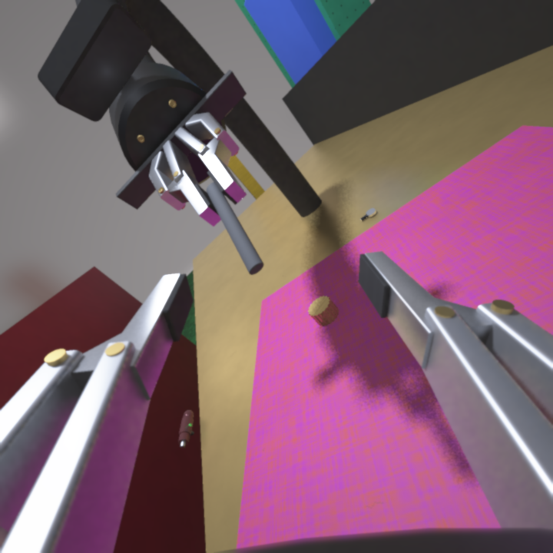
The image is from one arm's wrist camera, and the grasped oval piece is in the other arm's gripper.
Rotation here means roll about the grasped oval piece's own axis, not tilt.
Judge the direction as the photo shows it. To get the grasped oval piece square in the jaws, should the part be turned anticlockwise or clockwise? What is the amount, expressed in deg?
Clockwise, 4°
